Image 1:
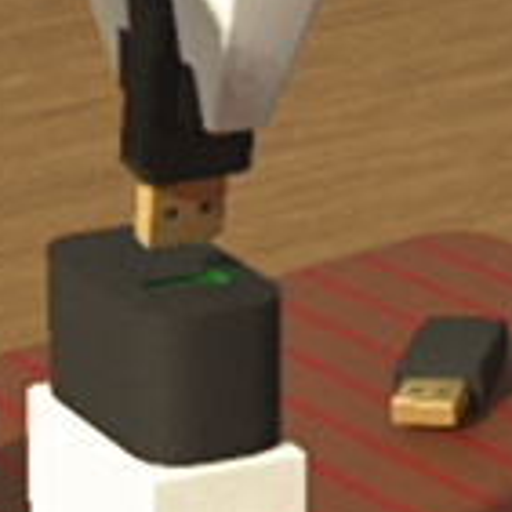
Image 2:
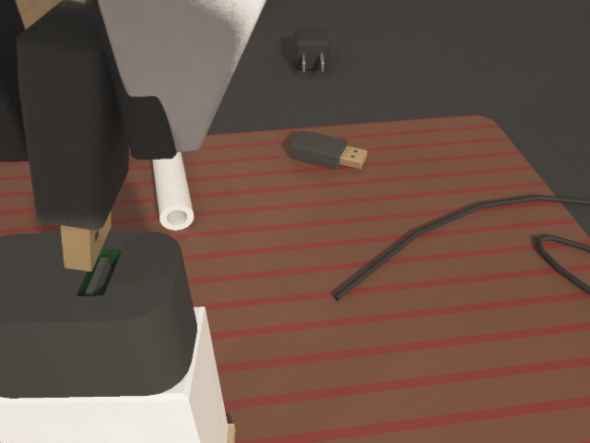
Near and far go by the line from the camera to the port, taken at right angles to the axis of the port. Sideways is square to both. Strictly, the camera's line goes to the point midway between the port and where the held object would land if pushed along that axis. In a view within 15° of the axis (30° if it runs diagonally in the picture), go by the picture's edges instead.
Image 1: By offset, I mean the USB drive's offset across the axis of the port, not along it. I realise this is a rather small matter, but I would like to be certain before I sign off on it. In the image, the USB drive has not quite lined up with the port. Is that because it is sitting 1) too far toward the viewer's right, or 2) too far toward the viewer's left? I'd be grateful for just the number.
2
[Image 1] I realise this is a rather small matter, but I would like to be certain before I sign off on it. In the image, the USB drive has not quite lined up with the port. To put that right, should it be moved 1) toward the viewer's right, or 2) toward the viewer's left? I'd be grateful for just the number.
1
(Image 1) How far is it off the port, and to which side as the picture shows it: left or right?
0.6 mm to the left
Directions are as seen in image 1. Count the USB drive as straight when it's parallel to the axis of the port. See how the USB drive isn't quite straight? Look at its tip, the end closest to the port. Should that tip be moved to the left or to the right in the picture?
Right
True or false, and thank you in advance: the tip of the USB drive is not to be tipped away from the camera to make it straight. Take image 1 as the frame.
True
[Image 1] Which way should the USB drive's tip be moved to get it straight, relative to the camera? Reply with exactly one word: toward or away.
toward
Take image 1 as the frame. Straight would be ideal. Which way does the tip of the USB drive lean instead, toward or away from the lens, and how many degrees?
Away from the lens, 14°
